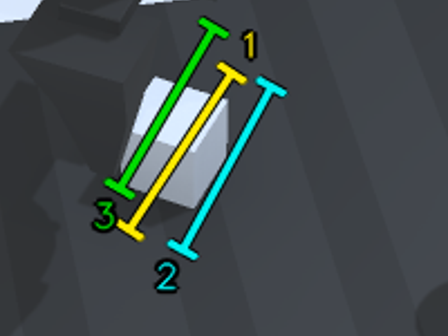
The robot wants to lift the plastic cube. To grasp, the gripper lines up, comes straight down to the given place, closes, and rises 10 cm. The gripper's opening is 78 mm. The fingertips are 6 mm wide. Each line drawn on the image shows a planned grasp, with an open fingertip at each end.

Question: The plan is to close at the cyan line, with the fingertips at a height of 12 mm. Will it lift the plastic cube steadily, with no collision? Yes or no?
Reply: No
